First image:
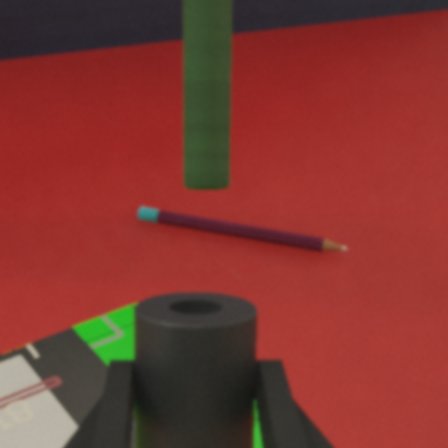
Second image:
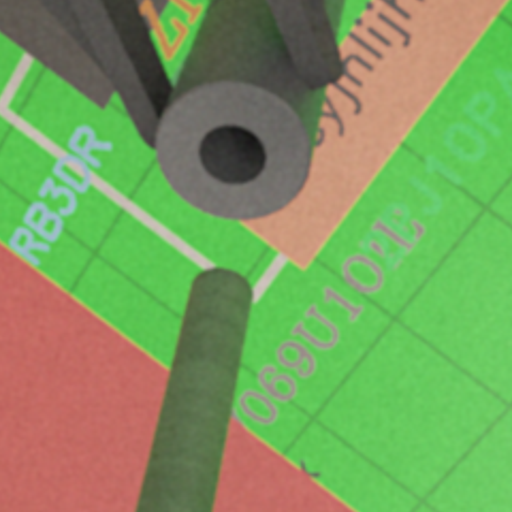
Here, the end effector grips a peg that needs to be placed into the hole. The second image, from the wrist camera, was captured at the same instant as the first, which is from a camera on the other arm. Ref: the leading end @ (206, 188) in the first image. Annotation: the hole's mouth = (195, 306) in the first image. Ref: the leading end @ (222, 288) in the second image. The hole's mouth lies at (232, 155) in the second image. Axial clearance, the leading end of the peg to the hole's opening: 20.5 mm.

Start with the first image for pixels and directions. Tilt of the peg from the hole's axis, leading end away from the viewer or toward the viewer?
Toward

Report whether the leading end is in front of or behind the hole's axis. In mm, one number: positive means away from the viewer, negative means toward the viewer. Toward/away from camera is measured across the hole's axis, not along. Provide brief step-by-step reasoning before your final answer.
The first image: leading end at (206, 188), hole at (195, 306)
The second image: leading end at (222, 288), hole at (232, 155)
Let g be the gap along the axis, d the offset away from the first image's camera, and s the offset to the right in the first image
s ≈ 1.9 mm
In the first image it looks 22.0 mm out along the axis: 0.96 g + 0.27 d = 22.0
In the second image it looks 4.0 mm across the axis (right is positive): 0.64 d - 0.77 s = 4.0
Solving: g = 20.5 mm, d = 8.5 mm
Answer: +8.5
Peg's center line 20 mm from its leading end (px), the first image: (207, 78)
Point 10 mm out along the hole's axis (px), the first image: (195, 253)
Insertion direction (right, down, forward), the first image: [0.00, 0.97, 0.25]
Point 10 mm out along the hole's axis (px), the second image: (221, 192)
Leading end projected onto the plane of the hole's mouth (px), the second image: (245, 206)
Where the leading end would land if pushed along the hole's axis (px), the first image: (205, 294)
